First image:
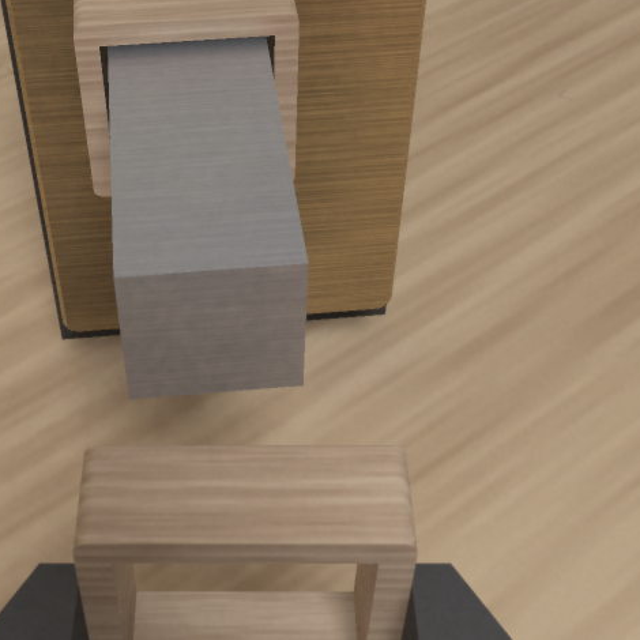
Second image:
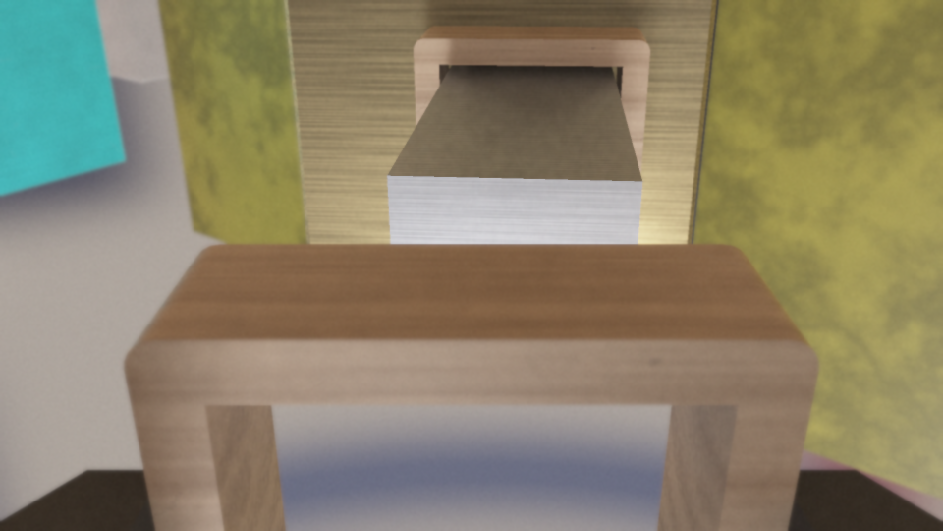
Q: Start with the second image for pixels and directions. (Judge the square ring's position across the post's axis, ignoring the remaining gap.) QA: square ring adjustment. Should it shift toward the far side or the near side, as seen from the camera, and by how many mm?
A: Far side, 0.8 mm

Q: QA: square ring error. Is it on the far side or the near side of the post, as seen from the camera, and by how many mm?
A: Near side, 0.8 mm

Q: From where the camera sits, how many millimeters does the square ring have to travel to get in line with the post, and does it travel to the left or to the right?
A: 1.3 mm, to the right

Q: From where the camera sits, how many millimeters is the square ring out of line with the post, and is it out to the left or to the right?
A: 1.3 mm, to the left

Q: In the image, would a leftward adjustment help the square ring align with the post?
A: No

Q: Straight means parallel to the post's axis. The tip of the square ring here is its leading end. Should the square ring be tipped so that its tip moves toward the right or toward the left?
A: Its tip should move toward the right.

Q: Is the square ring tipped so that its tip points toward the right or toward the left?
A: Its tip points toward the left.
